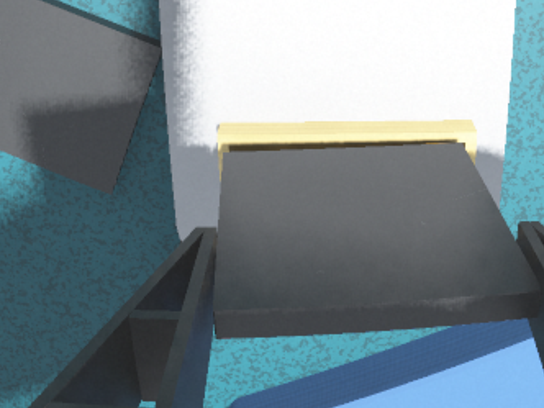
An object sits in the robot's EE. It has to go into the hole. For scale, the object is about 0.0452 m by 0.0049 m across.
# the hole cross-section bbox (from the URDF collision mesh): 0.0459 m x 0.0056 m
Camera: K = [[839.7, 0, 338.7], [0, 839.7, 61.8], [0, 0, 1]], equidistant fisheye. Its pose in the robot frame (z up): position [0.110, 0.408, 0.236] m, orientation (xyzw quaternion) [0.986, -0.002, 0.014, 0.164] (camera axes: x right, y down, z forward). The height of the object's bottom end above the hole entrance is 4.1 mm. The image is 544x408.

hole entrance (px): (347, 157)
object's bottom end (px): (343, 159)
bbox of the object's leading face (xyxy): [222, 142, 461, 175]
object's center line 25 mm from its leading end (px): (359, 225)
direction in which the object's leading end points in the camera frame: [-0.10, -0.32, 0.94]
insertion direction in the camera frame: [-0.03, -0.32, 0.95]
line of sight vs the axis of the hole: 25°
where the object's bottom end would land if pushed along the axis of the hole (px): (343, 150)
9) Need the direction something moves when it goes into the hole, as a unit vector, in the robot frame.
[0.00, 0.00, -1.00]
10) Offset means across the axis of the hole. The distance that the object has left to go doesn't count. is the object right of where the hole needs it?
no
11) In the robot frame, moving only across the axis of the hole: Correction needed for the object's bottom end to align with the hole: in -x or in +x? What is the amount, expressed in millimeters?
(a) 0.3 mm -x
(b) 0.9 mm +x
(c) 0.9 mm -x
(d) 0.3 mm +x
b
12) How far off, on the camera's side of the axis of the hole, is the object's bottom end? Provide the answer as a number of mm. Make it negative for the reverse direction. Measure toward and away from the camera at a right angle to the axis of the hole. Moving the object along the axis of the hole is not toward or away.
+1.6
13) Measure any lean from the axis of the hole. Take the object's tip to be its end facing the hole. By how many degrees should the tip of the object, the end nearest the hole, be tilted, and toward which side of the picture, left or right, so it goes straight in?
4° to the right
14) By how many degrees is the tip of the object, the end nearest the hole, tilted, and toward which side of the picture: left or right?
4° to the left
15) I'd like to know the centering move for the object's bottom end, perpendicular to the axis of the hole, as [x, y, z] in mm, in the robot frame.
[0.9, -1.5, 0.0]
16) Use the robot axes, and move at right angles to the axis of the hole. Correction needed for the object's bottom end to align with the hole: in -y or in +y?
-y
